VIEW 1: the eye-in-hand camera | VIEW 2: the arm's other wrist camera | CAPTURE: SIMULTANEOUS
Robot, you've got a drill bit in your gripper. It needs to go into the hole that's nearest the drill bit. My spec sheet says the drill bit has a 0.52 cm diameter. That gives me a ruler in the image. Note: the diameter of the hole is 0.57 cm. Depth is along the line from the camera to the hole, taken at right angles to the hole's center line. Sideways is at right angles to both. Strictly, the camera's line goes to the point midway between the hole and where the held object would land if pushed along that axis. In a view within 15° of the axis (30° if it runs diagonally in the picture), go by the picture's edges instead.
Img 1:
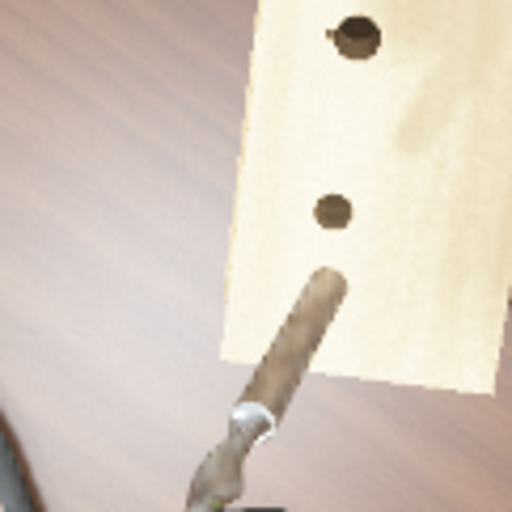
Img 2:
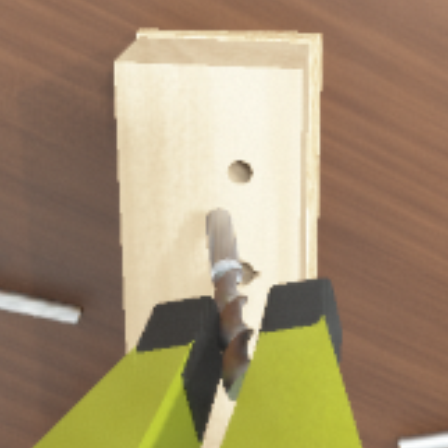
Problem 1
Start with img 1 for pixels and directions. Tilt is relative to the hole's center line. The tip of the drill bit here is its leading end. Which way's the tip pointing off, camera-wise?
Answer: Toward the camera.

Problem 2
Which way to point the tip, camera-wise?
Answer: Away from the camera.

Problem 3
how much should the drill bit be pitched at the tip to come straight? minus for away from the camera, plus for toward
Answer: -9°

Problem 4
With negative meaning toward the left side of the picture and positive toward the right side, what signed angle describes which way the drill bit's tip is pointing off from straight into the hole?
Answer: +12°

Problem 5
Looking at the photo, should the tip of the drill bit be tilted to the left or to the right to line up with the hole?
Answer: To the left.

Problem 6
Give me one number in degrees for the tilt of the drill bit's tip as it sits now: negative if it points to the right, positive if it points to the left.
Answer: -12°

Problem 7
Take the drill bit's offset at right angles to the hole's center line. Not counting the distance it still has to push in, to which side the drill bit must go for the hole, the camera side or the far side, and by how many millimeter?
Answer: To the camera side, 1 mm.

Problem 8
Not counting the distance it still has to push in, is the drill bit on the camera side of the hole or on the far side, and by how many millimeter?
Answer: On the far side, 1 mm.

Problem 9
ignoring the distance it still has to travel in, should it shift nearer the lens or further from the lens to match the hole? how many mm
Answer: nearer the lens, 1 mm
